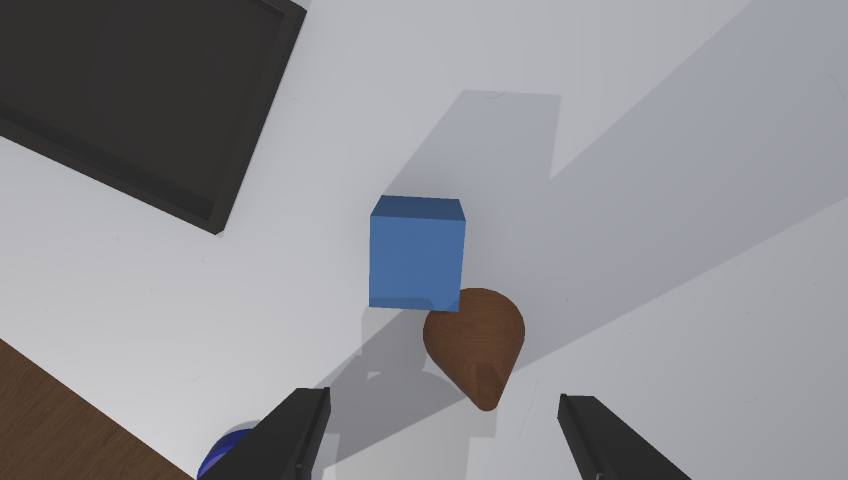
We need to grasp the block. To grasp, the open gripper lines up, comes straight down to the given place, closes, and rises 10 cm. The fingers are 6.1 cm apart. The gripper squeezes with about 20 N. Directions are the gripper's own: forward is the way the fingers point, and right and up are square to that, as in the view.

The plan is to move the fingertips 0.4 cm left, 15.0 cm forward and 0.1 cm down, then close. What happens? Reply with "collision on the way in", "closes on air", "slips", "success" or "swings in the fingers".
collision on the way in

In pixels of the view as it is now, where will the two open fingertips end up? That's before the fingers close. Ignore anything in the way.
(380, 236) and (480, 239)

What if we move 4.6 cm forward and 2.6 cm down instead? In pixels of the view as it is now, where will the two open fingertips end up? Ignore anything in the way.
(360, 376) and (515, 380)

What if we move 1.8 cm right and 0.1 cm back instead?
(398, 404) and (629, 410)

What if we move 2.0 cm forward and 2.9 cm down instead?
(348, 432) and (530, 438)

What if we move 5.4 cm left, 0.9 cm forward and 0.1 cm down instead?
(150, 377) and (360, 383)
